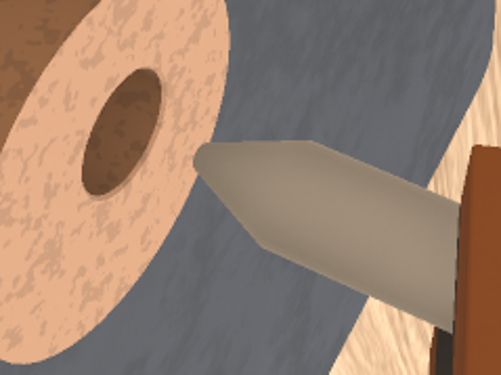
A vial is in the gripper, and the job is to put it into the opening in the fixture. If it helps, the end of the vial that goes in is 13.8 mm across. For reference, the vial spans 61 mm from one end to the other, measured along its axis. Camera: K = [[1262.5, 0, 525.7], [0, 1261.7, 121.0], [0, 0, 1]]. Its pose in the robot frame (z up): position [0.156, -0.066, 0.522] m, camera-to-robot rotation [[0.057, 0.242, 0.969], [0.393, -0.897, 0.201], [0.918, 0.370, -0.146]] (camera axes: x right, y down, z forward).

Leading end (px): [201, 156]
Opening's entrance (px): [126, 133]
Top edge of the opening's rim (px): [155, 70]
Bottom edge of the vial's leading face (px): [195, 169]
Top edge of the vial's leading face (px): [207, 143]
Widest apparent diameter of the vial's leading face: 29 px
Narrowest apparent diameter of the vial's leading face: 13 px
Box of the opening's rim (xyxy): [84, 69, 164, 197]
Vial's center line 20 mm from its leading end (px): [344, 218]
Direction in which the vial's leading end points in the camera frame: [-0.90, -0.36, 0.26]
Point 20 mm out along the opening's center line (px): [273, 196]
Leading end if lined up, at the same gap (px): [194, 162]
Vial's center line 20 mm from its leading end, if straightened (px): [350, 219]
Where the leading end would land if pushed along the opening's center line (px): [133, 127]
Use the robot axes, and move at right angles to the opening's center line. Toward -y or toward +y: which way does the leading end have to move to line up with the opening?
-y
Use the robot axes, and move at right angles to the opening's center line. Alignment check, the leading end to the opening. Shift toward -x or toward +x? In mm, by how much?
1 mm -x
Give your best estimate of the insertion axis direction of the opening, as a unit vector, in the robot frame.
[0.00, 0.00, -1.00]
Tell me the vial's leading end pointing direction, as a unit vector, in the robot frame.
[0.11, 0.02, -0.99]
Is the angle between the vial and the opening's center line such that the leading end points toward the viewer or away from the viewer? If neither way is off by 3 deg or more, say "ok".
Away
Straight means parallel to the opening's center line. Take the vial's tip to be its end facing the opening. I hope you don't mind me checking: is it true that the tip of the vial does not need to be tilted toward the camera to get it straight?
No
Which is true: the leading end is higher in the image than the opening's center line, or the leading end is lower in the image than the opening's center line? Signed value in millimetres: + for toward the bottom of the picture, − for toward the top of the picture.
-1
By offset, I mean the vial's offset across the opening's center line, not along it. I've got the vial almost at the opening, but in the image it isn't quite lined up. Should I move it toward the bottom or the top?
bottom
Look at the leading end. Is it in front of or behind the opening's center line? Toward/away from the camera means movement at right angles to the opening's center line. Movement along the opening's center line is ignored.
Behind
